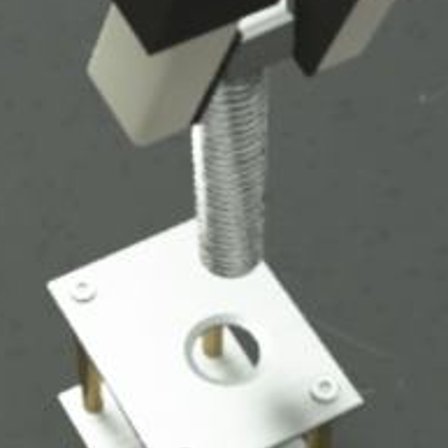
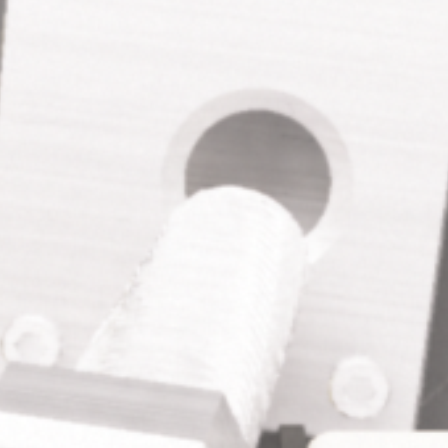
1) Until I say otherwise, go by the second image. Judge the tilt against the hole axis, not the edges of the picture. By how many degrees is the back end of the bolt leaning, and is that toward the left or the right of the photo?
2°, toward the left.
